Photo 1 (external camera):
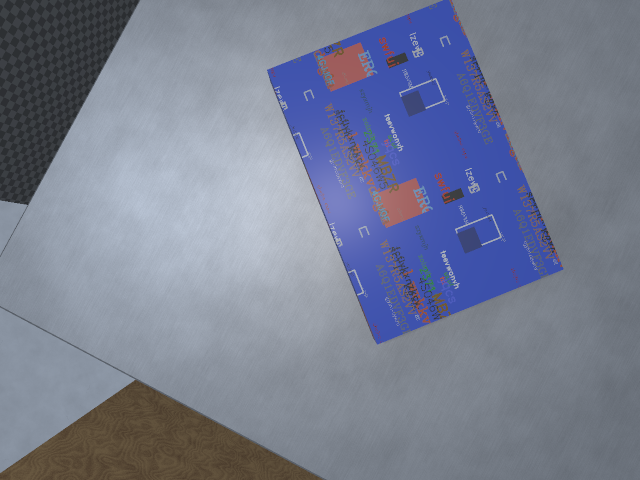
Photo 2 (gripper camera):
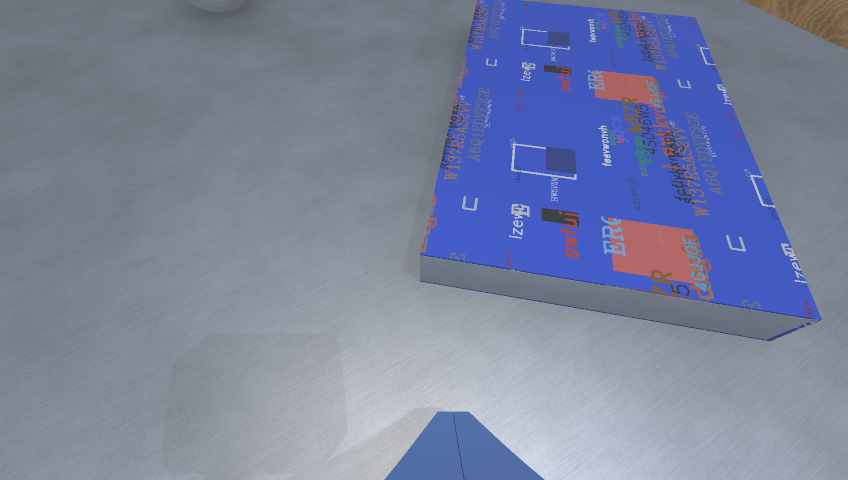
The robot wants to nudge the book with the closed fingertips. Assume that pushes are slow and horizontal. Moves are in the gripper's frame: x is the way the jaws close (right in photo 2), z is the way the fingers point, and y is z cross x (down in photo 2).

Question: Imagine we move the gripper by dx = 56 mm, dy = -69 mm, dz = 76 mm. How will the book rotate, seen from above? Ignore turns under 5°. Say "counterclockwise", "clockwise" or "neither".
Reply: neither

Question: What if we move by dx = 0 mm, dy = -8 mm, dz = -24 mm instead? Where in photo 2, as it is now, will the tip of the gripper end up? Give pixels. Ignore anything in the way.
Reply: [461, 471]

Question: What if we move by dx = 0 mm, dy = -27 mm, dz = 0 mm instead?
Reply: [454, 350]
